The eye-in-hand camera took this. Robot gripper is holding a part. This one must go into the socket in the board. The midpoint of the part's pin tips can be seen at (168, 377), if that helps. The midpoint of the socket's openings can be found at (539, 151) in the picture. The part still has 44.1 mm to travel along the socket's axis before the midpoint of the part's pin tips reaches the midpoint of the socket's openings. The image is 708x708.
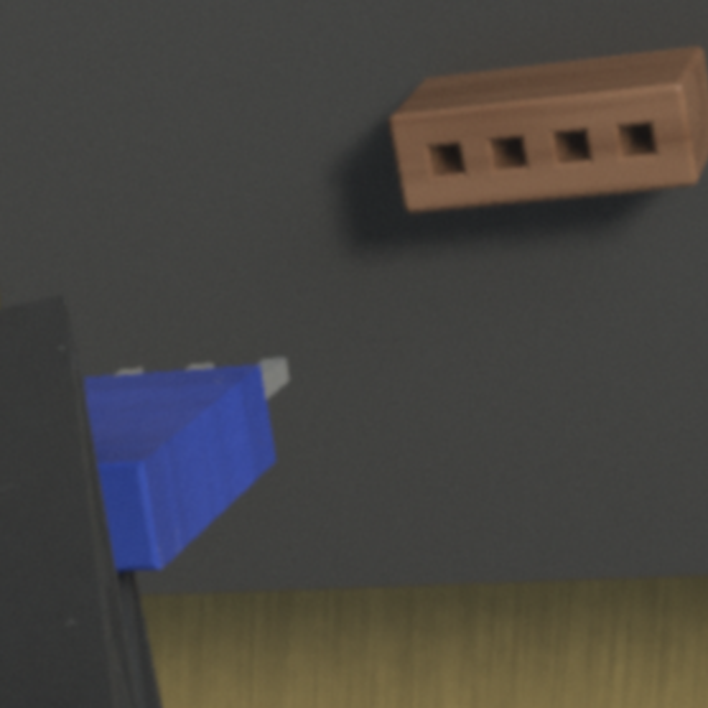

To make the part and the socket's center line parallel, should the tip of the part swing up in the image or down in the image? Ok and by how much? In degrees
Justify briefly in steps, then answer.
Tip at (168, 377)
10 mm back along its center line: (115, 417)
If it were straight, that would be at (118, 433)
The difference has a component of 15.3 px up in the image
At about 14.54 px/mm, that's 15.3 / 14.54 = 1.1 mm
Its back end leans asin(1.1 / 10) = 6° that way, so its tip points down in the image
=> 6° up
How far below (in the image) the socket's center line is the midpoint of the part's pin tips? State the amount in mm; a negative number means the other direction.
4.8
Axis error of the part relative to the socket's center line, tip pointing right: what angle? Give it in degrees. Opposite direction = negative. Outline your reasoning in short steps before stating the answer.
Tip at (168, 377)
10 mm back along its center line: (115, 417)
If it were straight, that would be at (118, 433)
The difference has a component of 3.4 px left
At about 15.04 px/mm, that's 3.4 / 15.04 = 0.2 mm
Its back end leans asin(0.2 / 10) = 1° that way, so its tip points right
=> 1
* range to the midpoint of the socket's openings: 21.3 cm
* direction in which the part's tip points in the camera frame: [0.39, -0.17, 0.91]
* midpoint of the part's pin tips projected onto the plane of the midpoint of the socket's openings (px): (339, 185)
